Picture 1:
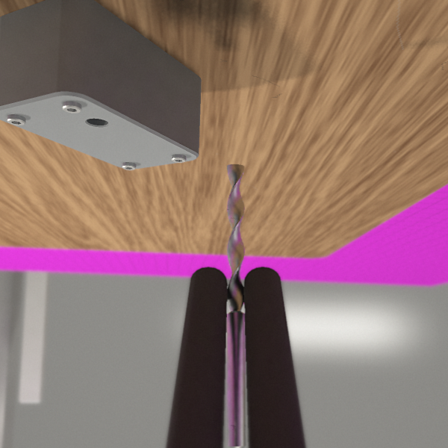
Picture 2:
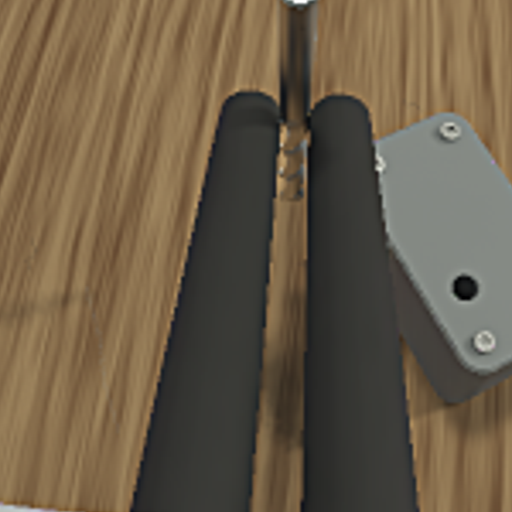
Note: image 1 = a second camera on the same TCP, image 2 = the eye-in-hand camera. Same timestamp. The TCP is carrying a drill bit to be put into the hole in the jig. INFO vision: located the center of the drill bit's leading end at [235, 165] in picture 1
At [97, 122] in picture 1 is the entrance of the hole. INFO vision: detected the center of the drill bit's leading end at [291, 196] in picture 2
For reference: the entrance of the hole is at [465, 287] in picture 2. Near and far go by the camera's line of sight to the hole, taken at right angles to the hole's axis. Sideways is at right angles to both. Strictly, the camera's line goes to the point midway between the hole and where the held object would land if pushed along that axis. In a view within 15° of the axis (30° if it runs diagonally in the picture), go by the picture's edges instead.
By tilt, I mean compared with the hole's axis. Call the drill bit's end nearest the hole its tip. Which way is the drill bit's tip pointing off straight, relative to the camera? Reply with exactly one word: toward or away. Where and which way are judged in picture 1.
away
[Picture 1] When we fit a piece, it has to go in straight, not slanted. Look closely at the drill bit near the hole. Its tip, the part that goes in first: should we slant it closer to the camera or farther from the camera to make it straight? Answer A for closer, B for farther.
A
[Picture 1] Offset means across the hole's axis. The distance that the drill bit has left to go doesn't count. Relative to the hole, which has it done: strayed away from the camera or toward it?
away
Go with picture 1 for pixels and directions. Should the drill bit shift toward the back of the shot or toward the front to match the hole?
Toward the front
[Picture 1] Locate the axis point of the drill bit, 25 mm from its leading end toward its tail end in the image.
[235, 256]
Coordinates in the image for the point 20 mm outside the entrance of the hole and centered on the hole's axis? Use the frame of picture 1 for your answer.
[93, 204]
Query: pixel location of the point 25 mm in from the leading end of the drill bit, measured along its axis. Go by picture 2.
[293, 145]
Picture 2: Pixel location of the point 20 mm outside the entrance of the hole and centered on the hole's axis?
[491, 243]
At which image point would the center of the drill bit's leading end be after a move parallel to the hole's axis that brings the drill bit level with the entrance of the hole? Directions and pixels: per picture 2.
[289, 209]
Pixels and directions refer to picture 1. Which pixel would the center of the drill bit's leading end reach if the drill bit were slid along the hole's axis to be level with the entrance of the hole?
[236, 146]
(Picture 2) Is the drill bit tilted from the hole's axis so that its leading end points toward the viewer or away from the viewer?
Away
